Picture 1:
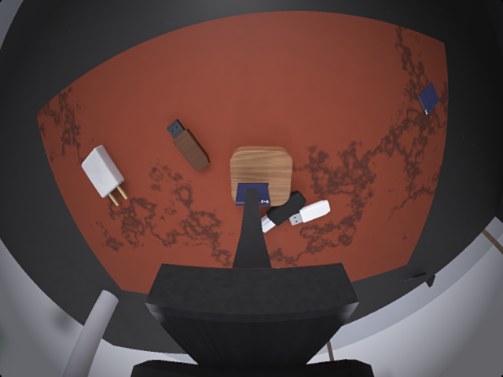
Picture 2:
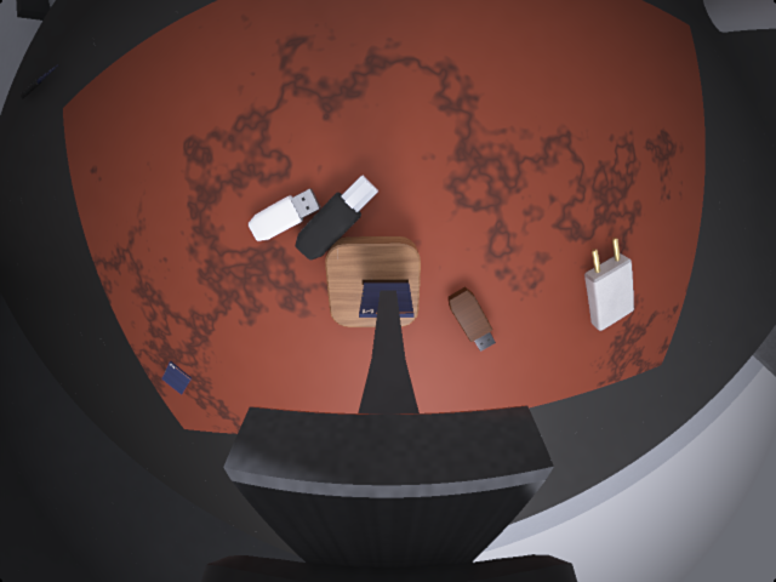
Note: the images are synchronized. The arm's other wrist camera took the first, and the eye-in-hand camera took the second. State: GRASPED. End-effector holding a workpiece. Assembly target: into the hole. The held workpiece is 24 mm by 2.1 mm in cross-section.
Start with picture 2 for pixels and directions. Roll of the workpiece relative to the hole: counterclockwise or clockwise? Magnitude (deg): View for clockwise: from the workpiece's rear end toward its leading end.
0.0 deg

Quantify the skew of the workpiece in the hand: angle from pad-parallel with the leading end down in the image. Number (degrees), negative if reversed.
0.0
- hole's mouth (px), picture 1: (253, 184)
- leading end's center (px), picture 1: (252, 184)
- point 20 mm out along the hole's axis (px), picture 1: (253, 196)
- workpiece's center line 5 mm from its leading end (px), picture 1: (252, 187)
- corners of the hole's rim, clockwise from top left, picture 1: (238, 183), (268, 183), (268, 186), (238, 186)
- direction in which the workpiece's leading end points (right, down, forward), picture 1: [0.00, -0.44, 0.90]
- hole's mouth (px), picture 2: (385, 282)
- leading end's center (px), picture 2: (386, 284)
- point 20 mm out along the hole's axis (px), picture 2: (385, 299)
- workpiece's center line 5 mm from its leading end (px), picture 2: (386, 289)
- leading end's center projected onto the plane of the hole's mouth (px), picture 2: (386, 283)
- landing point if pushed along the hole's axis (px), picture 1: (252, 183)
